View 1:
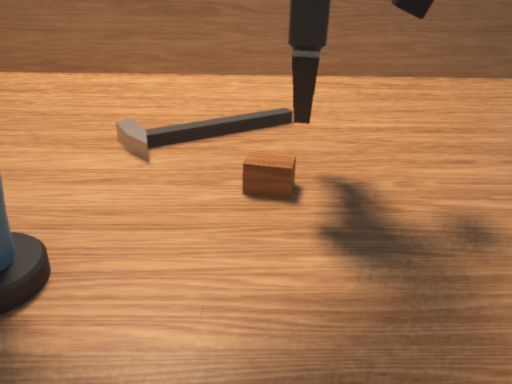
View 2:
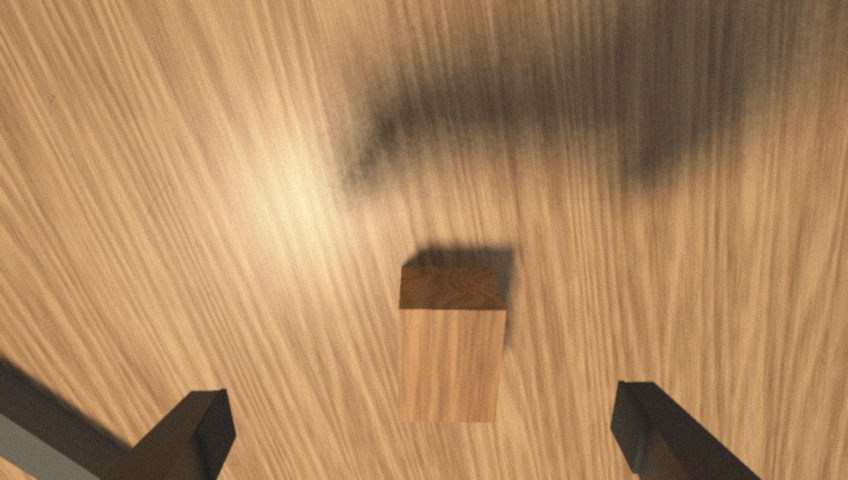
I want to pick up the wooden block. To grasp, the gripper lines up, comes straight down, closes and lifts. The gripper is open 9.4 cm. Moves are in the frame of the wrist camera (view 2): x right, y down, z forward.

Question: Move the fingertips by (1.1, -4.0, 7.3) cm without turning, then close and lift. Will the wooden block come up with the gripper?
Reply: No.

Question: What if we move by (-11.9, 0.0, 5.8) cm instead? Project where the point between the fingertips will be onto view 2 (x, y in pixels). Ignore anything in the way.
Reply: (99, 353)
